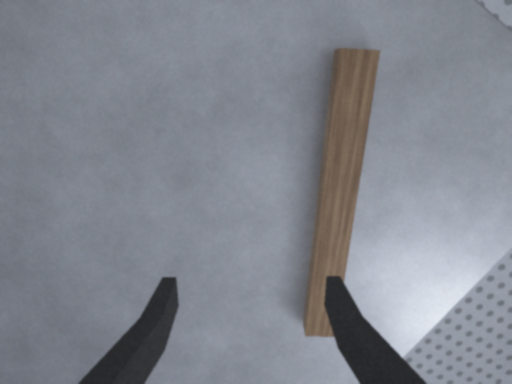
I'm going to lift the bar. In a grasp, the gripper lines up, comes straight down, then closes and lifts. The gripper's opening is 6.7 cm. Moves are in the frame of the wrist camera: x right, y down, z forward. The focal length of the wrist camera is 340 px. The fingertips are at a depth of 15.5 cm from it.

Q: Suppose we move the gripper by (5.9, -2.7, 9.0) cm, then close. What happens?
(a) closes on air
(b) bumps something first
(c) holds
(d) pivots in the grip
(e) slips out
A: a
